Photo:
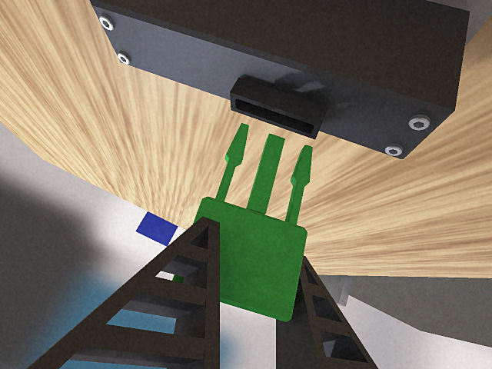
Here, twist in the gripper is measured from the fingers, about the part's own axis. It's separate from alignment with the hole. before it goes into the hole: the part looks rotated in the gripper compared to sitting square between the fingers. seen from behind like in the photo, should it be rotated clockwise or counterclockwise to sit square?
clockwise
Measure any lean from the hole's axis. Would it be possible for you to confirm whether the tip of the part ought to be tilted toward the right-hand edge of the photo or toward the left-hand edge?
It ought to be tilted toward the right-hand edge.
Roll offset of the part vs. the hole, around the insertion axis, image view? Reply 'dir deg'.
cw 10.0
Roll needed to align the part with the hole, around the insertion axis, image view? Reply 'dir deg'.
ccw 10.0
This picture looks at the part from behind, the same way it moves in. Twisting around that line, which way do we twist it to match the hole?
Counterclockwise.
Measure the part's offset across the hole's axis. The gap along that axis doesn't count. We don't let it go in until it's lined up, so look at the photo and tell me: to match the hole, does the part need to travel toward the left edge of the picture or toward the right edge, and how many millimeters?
Toward the left edge, 4 mm
